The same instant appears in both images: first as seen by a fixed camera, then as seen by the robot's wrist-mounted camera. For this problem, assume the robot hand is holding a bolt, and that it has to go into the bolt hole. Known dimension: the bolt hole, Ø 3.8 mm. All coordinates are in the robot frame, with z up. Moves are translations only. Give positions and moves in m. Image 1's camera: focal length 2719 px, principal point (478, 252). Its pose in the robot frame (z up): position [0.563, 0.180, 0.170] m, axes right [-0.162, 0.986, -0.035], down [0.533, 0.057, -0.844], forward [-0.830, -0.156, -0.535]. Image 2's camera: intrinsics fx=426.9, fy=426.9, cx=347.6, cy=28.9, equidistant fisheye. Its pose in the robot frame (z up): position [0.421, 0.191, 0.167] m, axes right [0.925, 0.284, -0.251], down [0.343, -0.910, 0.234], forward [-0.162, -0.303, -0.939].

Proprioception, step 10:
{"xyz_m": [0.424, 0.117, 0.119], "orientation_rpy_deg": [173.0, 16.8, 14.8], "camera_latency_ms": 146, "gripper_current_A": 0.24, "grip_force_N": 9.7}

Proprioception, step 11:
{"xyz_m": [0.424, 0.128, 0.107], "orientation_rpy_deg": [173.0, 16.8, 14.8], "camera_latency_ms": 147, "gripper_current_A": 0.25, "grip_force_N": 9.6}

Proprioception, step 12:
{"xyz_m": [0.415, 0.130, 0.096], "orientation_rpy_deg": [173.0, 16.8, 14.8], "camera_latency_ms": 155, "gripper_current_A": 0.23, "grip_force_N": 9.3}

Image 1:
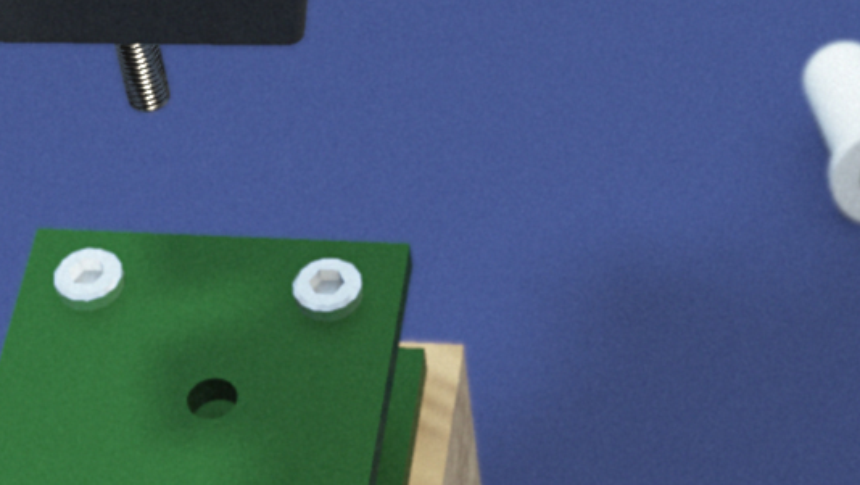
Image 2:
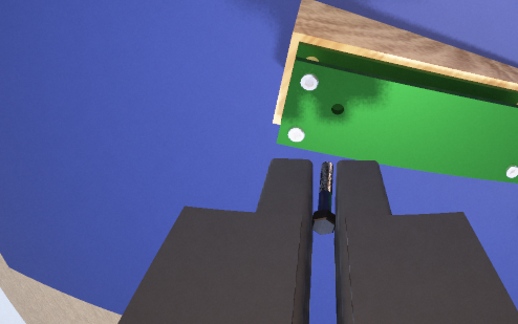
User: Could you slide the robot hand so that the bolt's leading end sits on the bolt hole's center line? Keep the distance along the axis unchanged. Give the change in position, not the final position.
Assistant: [0.003, 0.001, -0.001]

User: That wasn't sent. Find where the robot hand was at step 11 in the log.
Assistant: [0.424, 0.128, 0.107]
